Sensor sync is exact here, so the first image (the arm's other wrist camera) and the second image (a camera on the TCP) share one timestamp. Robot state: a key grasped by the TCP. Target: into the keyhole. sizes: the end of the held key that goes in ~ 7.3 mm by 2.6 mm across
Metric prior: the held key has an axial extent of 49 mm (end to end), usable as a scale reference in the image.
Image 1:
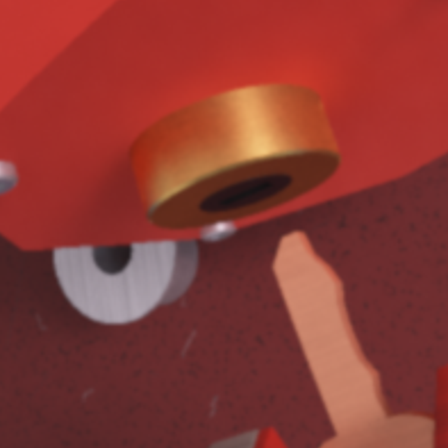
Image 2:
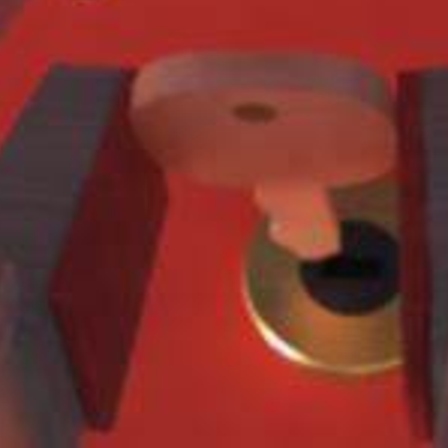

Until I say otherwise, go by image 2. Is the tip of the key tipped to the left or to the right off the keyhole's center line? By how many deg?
1 degree right
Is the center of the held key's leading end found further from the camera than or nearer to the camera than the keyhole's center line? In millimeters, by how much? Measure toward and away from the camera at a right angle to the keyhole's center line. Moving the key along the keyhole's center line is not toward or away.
1.2 mm further
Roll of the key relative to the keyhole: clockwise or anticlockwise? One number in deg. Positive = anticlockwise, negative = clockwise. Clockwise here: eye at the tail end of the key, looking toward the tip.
3
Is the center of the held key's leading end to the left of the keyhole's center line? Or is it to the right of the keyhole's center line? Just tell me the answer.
left
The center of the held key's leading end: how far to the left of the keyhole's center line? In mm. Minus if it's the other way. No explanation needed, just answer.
4.3
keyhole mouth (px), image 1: (245, 193)
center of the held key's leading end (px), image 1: (293, 235)
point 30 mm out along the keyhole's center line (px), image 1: (321, 408)
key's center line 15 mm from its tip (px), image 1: (334, 343)
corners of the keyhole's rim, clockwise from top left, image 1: (216, 202), (266, 181), (274, 184), (225, 205)
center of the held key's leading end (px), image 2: (310, 247)
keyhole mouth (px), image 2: (352, 267)
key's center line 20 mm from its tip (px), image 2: (290, 191)
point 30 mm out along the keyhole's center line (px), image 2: (336, 184)
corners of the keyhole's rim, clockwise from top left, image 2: (321, 255), (383, 257), (383, 279), (320, 277)
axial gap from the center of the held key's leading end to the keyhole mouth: 7.7 mm
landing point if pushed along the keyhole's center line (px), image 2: (315, 265)
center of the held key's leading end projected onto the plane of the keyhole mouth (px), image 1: (275, 181)
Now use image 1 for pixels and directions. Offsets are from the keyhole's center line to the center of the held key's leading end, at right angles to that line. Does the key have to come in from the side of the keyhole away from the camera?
No
